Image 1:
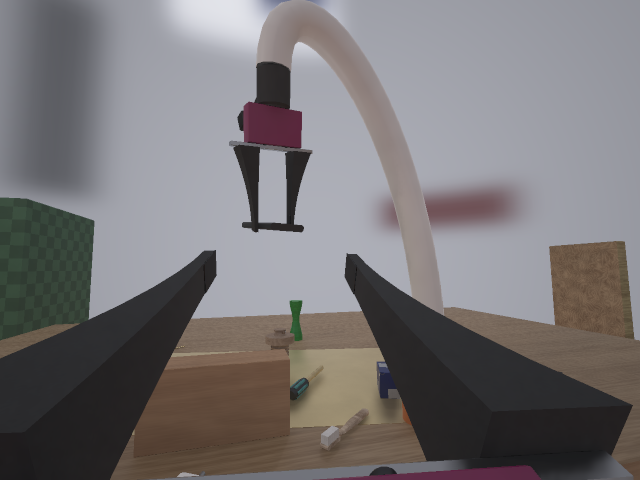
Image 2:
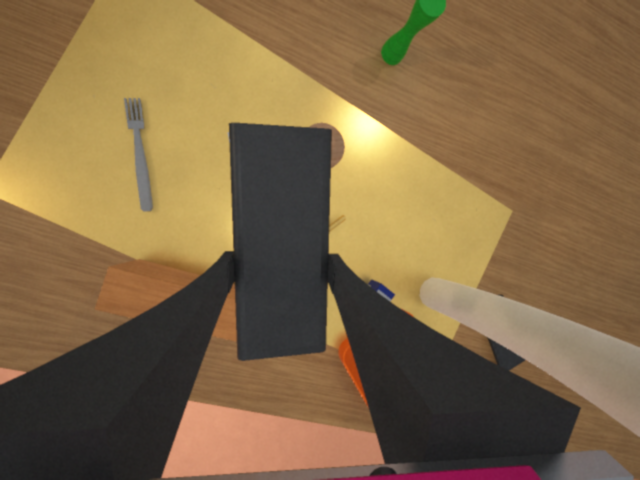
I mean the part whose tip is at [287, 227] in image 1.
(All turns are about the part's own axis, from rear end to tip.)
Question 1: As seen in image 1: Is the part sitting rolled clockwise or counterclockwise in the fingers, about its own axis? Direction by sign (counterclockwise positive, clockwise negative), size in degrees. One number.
-6

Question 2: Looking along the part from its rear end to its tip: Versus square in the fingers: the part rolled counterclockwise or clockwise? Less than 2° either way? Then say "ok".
counterclockwise

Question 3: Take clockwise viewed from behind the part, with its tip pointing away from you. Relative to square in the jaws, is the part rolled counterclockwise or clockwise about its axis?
counterclockwise

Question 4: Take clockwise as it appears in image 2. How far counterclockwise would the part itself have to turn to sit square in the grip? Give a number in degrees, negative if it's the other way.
-6

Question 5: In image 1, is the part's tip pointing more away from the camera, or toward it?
toward
